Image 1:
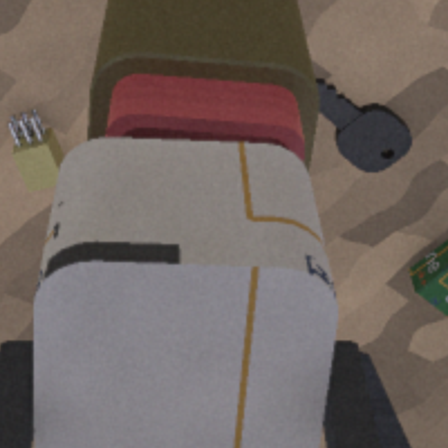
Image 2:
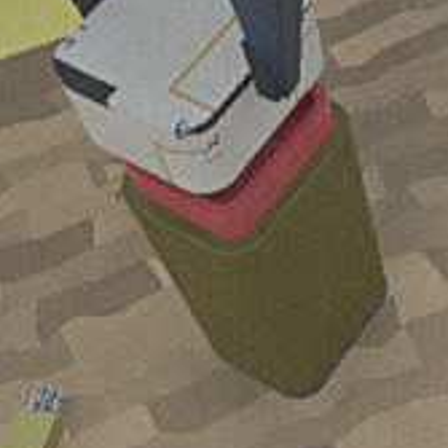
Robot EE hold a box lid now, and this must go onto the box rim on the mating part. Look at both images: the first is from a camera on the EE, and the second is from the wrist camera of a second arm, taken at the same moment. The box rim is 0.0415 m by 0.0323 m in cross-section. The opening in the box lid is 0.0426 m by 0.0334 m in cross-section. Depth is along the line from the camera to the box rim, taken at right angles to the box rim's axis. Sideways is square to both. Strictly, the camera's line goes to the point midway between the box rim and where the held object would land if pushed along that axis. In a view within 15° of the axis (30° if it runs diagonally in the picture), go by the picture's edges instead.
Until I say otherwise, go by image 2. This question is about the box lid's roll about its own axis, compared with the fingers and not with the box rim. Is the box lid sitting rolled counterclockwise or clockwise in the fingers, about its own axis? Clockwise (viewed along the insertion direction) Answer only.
clockwise
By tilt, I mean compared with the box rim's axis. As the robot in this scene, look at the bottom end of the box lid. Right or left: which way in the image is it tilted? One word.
left
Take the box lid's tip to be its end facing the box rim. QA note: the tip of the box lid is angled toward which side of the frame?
Left
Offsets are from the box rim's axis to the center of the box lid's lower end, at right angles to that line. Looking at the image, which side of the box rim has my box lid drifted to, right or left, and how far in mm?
Left, 1.1 mm
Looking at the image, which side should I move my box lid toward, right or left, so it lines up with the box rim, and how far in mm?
Right, 1.1 mm
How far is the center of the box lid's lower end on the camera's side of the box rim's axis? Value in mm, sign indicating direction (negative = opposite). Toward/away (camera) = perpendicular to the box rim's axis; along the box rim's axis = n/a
-2.7
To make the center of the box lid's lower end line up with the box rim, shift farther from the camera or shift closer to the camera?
closer
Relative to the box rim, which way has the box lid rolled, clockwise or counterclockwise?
counterclockwise
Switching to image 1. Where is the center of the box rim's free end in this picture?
(196, 221)
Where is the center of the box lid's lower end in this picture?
(178, 264)
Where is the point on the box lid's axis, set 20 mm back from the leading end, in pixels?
(179, 385)
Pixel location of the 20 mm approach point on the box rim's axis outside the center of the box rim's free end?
(196, 328)
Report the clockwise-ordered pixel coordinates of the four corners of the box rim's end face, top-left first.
(107, 111), (309, 127), (277, 321), (94, 306)
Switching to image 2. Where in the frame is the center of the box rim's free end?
(226, 126)
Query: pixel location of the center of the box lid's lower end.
(208, 93)
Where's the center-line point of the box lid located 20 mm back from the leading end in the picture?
(188, 34)
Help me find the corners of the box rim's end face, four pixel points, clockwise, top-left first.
(226, 39), (335, 91), (226, 222), (114, 161)
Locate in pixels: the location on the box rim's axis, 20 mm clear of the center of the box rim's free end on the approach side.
(205, 71)
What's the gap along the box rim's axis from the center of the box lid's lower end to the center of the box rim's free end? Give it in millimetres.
9.7 mm
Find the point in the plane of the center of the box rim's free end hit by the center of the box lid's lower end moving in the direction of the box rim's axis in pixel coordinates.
(219, 118)
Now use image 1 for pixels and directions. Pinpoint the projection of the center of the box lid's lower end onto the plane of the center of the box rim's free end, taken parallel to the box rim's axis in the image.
(179, 217)
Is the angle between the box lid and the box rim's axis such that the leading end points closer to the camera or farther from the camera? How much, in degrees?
farther, 1°
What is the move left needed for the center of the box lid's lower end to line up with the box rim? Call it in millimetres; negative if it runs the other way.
-2.8
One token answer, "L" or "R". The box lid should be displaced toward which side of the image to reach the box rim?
R
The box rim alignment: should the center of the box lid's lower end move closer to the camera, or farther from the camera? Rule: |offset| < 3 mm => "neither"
neither
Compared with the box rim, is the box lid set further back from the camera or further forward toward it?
Further forward
